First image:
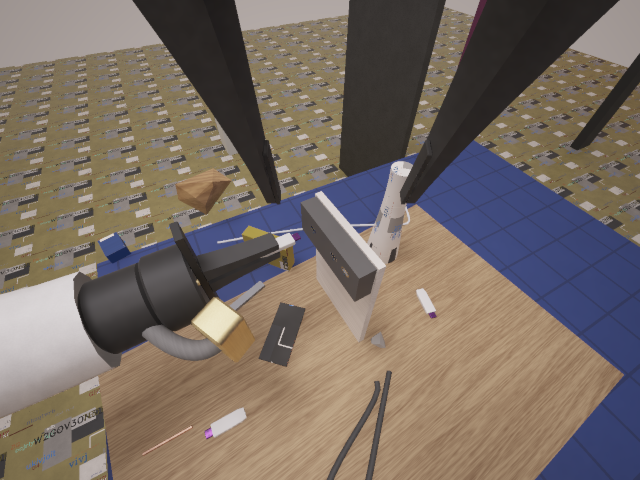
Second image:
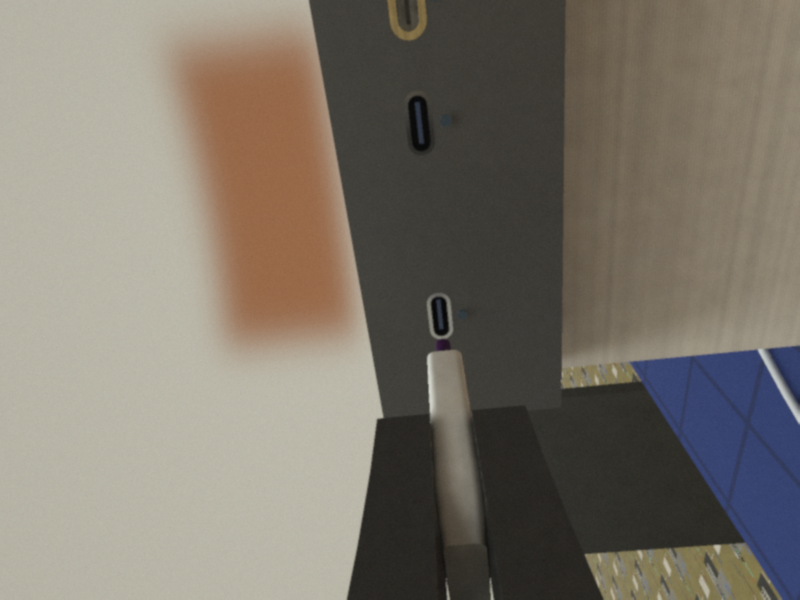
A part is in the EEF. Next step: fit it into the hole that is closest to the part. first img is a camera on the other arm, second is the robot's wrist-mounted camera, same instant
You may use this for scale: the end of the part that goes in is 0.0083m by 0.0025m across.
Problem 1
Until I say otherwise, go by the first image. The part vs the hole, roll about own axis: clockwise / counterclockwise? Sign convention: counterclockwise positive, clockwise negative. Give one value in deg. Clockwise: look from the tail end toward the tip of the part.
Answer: 0.0
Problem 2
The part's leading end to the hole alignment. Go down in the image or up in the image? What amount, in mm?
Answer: 0.0 mm
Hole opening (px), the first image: [313, 229]
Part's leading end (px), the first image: [299, 235]
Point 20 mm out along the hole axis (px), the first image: [294, 237]
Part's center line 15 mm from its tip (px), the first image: [284, 241]
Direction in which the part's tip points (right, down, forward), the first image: [0.87, -0.38, 0.32]
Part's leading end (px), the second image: [444, 358]
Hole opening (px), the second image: [440, 316]
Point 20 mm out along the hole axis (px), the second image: [446, 374]
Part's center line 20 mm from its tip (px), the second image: [453, 438]
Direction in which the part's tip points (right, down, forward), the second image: [0.02, -0.45, 0.89]
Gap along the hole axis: 15.2 mm
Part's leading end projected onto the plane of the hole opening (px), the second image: [440, 316]
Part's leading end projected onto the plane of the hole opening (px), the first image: [313, 229]
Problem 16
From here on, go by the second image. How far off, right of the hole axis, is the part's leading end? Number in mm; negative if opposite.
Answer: 0.0
